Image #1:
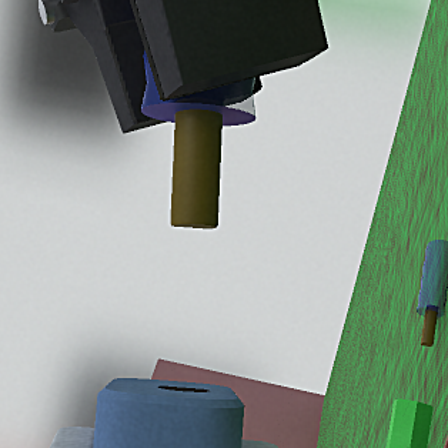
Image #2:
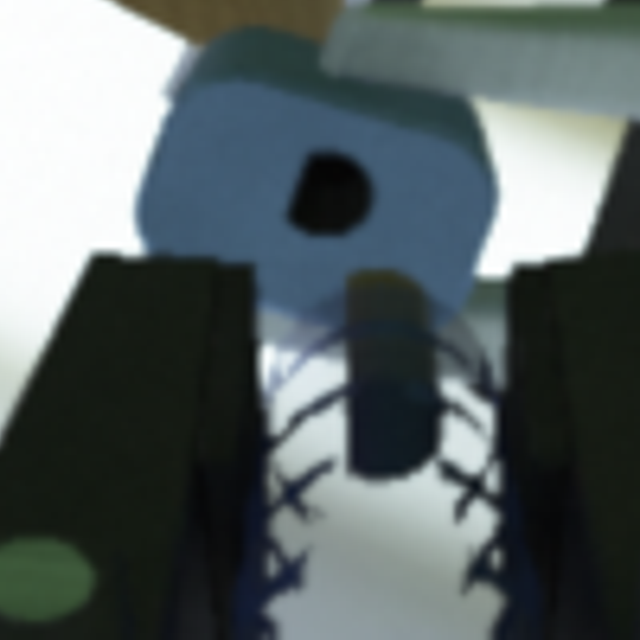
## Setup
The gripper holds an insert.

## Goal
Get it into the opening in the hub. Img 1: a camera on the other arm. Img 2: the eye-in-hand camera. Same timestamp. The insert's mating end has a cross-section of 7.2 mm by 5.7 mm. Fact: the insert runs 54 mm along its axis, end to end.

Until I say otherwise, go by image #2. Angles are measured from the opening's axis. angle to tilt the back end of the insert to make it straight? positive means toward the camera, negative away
+2°
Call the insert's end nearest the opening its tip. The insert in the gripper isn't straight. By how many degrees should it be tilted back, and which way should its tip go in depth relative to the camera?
2°, tip away from the camera
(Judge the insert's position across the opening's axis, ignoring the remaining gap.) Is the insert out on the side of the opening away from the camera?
Yes
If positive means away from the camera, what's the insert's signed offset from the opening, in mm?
+2 mm
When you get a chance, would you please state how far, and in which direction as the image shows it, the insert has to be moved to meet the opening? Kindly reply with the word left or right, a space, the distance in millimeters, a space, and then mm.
left 4 mm
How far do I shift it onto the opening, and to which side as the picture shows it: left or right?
4 mm to the left
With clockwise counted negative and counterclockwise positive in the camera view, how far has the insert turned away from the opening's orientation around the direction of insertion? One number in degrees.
+18°
